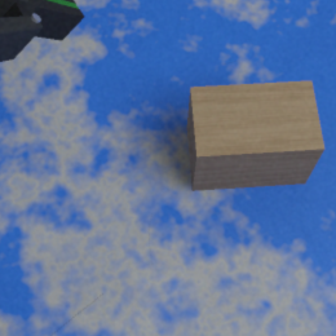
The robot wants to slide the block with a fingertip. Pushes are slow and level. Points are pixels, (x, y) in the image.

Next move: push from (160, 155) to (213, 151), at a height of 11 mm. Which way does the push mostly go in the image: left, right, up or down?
right

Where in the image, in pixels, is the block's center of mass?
(250, 137)

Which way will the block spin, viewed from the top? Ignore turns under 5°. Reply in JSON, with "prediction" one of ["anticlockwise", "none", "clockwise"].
{"prediction": "none"}
